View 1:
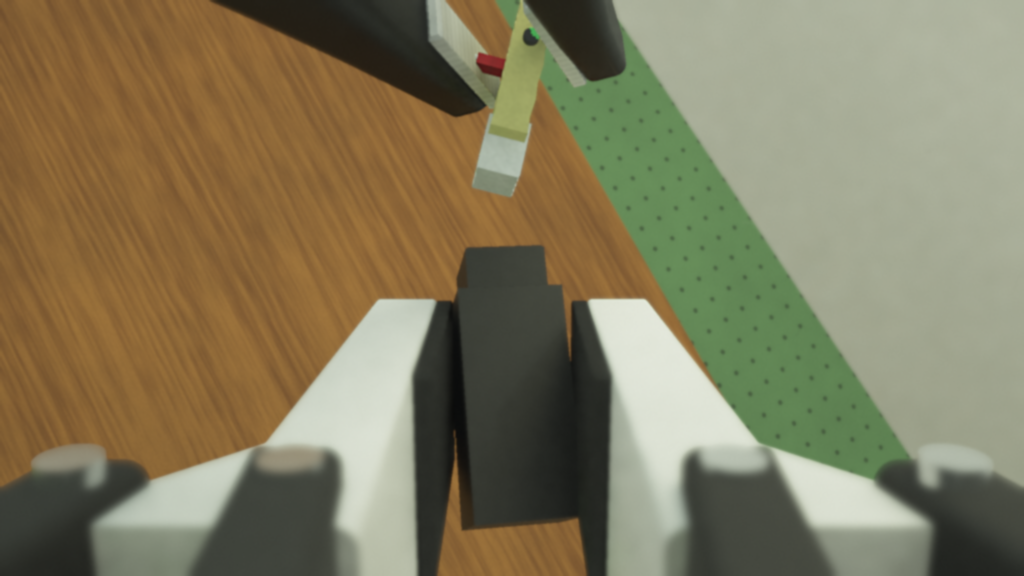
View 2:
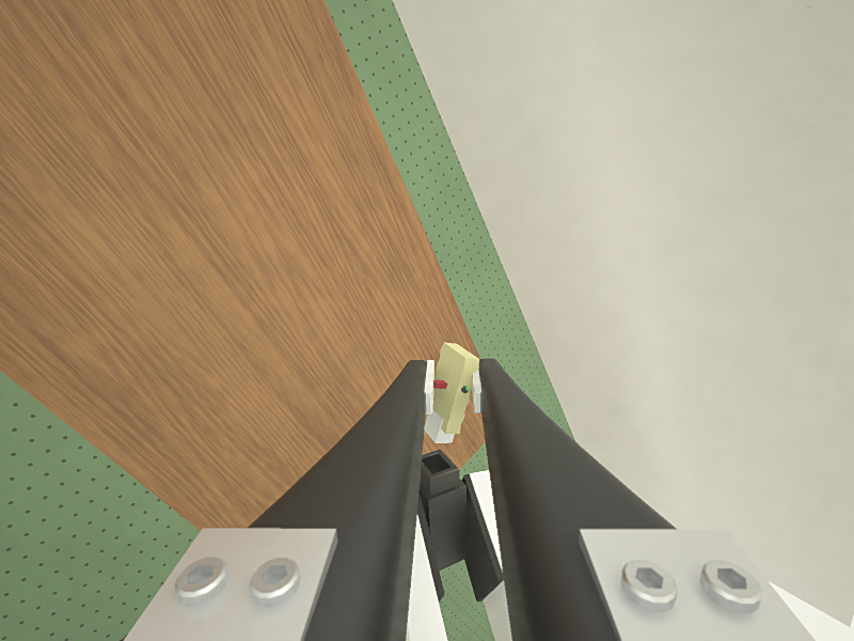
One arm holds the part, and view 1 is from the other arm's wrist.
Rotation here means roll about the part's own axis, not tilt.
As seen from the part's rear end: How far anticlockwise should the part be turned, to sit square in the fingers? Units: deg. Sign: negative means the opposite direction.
-30
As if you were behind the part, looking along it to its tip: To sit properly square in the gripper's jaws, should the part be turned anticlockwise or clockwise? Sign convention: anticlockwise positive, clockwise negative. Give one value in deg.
-30
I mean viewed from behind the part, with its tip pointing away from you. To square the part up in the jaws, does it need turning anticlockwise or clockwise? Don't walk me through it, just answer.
clockwise
